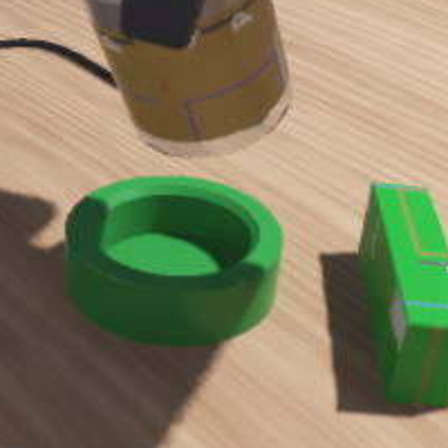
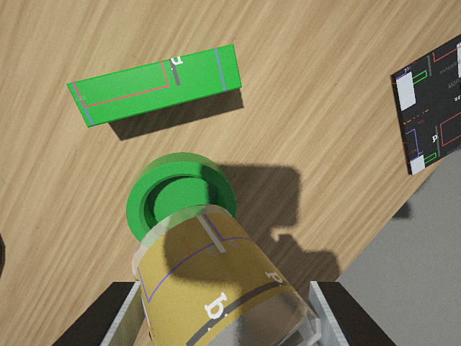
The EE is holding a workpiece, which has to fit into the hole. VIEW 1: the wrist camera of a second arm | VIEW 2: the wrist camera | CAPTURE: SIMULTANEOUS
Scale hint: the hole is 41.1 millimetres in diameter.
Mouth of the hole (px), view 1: [174, 226]
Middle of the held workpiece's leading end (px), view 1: [213, 106]
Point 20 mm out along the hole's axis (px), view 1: [178, 158]
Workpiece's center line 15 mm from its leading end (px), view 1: [197, 57]
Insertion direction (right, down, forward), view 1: [0.04, 0.79, 0.62]
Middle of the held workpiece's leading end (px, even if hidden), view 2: [186, 243]
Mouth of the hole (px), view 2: [184, 213]
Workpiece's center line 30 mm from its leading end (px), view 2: [228, 320]
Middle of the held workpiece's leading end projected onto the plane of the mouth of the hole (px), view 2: [185, 199]
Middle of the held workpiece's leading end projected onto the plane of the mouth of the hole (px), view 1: [204, 235]
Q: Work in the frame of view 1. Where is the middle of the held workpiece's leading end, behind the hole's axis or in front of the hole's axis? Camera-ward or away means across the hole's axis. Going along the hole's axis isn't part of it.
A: In front
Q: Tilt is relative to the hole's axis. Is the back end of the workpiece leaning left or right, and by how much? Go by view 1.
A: Left, 16.3°
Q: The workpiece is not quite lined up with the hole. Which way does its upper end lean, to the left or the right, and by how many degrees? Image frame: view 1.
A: To the left, 16.3°
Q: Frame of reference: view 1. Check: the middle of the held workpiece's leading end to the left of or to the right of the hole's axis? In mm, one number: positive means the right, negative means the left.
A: 7.8
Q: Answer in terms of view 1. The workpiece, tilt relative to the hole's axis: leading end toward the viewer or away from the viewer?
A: Away
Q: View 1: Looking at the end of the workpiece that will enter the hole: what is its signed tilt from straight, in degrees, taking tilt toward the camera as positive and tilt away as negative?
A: -17.8°
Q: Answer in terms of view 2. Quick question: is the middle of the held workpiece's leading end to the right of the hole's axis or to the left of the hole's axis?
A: Right
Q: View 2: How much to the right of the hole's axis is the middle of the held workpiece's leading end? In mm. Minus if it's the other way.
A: 0.8
